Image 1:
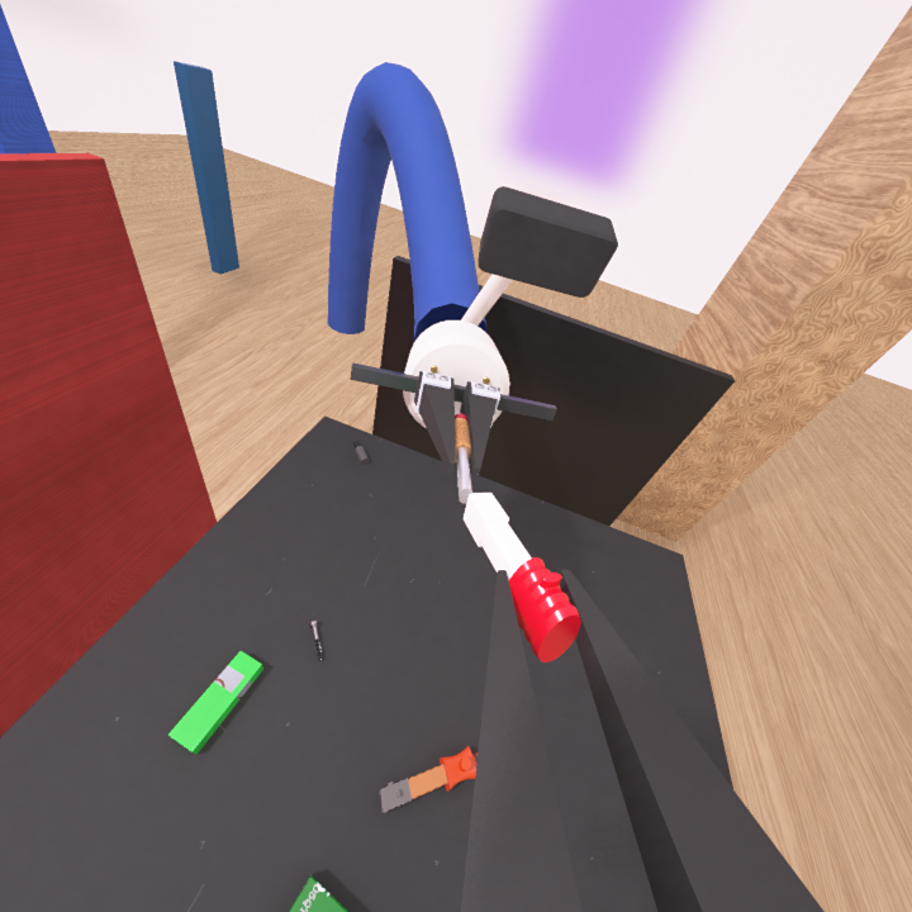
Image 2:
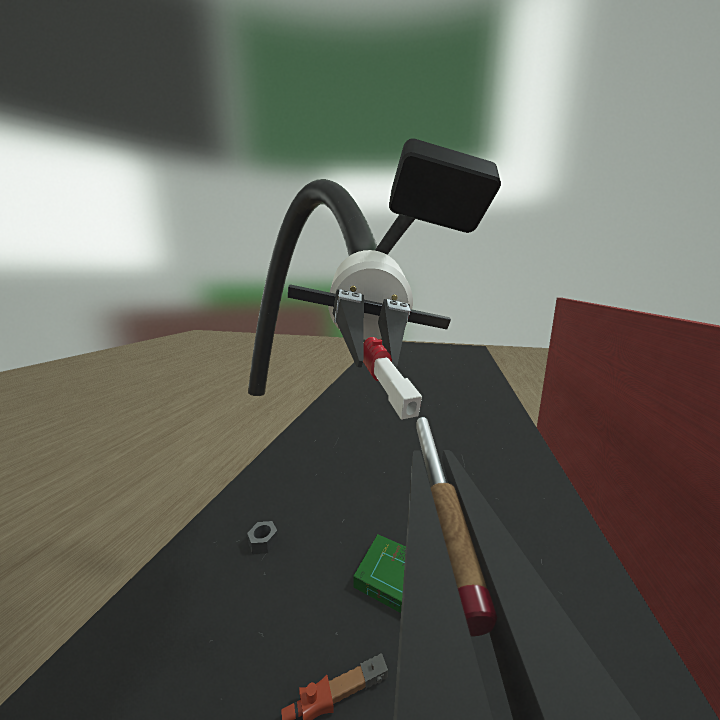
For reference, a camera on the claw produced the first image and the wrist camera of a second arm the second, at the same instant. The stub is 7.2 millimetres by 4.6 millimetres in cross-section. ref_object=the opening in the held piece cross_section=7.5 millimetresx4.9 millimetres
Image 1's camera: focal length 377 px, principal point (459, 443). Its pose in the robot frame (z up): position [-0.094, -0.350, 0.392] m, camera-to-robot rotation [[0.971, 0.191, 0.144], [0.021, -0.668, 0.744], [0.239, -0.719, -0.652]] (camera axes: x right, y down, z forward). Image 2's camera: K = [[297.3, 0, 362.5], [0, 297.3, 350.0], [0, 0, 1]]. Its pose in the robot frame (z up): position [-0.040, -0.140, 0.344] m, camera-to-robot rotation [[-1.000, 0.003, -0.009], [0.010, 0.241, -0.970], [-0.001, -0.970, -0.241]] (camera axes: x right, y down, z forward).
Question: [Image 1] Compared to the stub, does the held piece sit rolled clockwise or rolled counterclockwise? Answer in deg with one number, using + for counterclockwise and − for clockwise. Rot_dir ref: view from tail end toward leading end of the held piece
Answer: 2.3
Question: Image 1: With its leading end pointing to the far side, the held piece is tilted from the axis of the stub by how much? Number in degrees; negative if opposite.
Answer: -4.7
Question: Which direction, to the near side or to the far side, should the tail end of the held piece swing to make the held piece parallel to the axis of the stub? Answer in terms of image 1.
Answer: near side
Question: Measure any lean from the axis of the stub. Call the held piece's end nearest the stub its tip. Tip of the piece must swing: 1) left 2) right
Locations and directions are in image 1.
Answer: 2
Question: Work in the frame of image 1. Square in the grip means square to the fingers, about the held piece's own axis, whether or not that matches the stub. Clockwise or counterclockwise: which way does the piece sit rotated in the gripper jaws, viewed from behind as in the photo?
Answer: Clockwise
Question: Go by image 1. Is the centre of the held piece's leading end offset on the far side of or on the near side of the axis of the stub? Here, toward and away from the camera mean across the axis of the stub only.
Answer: near side
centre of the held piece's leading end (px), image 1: (477, 505)
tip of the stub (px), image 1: (465, 496)
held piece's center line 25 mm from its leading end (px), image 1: (507, 554)
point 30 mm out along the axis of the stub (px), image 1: (470, 552)
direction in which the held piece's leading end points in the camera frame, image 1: [-0.34, -0.48, 0.80]
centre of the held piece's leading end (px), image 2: (411, 408)
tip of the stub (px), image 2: (421, 423)
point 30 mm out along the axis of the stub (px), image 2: (411, 383)
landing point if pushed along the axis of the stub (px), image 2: (414, 420)
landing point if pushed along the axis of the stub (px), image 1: (475, 493)
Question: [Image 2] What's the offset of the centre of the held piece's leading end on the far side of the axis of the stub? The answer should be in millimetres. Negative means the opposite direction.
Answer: -3
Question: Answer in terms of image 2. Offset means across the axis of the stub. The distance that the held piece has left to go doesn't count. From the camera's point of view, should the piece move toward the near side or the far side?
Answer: Toward the far side.
